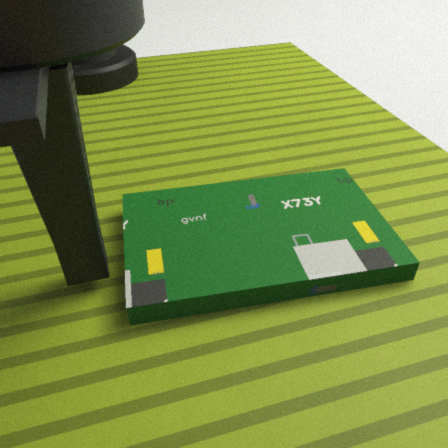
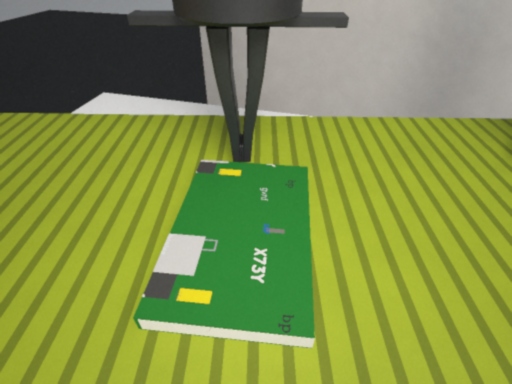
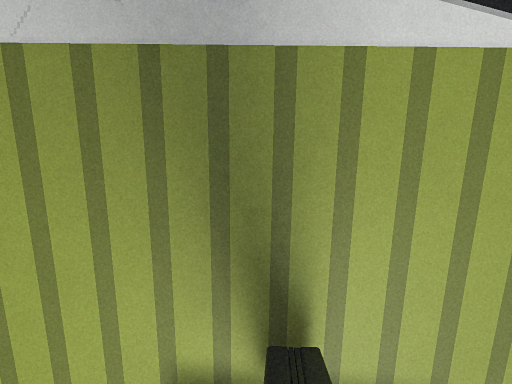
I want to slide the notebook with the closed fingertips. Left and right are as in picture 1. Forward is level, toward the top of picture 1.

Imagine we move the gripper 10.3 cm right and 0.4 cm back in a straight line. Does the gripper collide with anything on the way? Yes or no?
Yes
